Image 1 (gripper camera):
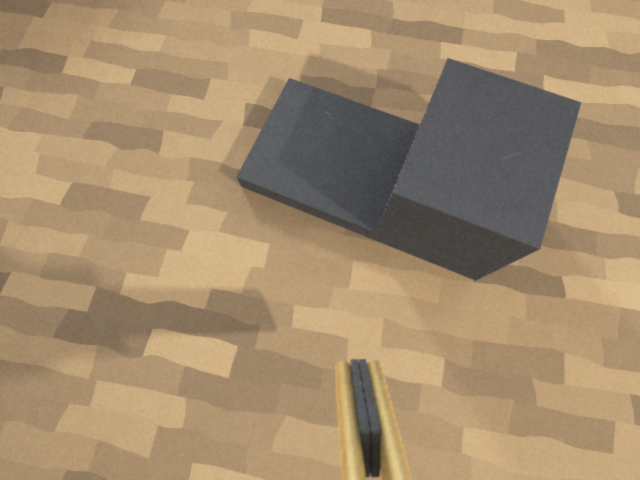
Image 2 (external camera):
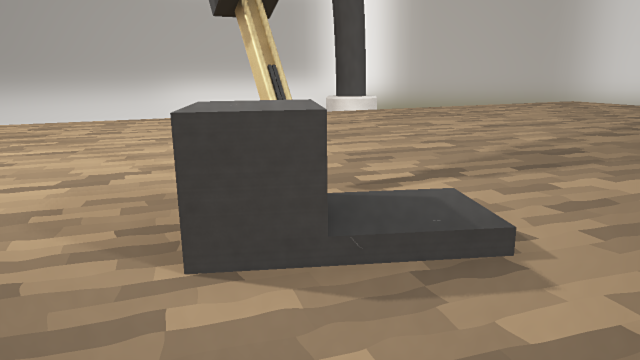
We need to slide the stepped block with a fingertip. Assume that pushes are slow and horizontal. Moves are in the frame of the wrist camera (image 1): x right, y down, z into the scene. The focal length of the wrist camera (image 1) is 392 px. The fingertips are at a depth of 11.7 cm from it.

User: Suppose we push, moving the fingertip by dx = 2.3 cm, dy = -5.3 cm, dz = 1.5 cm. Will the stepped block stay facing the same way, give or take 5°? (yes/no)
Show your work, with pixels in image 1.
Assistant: The push goes from (358, 377) to (422, 204).
In image 1, it goes mostly up.
The center of mass is at (430, 174). Projected to the push's height, it's at (442, 152).
The push's line passes through the center of mass.
Pushing up, through the center of mass, slides it with almost no turn.
Answer: yes

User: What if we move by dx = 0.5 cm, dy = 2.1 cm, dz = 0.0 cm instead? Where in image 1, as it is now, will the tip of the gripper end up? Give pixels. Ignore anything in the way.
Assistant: (376, 447)

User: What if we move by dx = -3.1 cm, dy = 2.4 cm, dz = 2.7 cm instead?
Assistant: (266, 417)

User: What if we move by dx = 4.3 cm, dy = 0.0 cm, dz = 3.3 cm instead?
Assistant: (462, 347)
